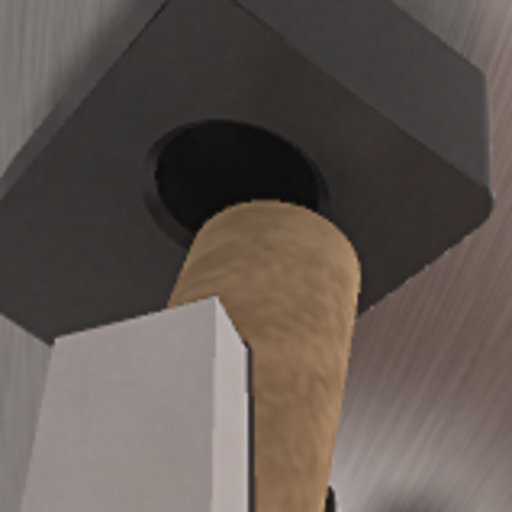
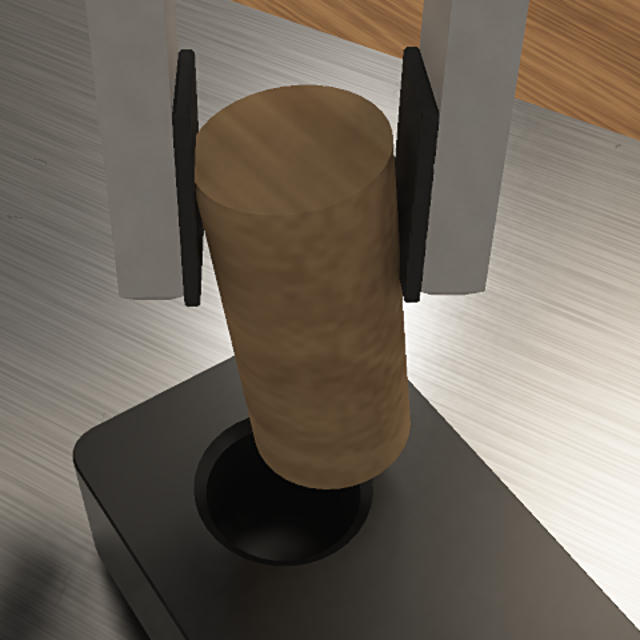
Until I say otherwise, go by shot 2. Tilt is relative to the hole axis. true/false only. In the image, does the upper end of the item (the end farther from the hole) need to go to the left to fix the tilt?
false

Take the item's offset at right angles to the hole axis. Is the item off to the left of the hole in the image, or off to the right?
It's off to the right.

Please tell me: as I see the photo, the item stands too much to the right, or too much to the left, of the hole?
Too much to the right

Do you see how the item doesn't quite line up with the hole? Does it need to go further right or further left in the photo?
It needs to go further left.

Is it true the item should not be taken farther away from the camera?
Yes

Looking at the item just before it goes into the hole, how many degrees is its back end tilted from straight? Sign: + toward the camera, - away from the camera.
-2°

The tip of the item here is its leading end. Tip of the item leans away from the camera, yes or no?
No
